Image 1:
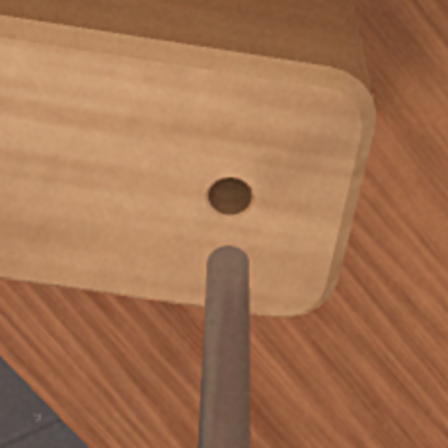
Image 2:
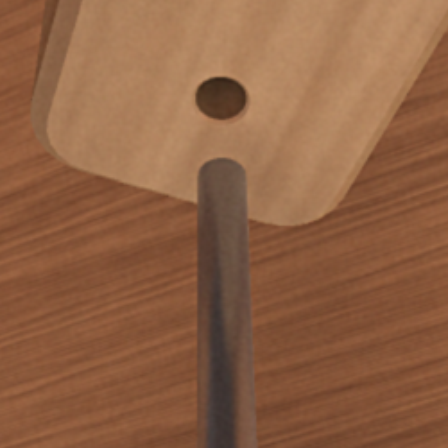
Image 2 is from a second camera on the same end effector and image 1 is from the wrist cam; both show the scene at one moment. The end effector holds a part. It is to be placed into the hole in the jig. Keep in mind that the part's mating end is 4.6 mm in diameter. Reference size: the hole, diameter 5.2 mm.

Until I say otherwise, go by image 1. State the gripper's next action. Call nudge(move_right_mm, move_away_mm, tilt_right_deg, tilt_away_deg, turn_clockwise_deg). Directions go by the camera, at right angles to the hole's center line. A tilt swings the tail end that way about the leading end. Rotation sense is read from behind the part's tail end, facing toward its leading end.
nudge(0.1, -0.1, 0, 0, 0)
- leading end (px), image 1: x=228, y=262
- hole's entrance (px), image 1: x=230, y=198
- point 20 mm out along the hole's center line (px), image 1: x=227, y=319
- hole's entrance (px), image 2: x=220, y=100
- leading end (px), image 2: x=222, y=175
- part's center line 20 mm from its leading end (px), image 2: x=224, y=337
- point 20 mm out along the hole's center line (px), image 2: x=224, y=242
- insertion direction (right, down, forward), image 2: [-0.06, -0.82, 0.57]
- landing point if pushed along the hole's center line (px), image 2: x=220, y=100
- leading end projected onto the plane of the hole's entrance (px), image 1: x=229, y=198
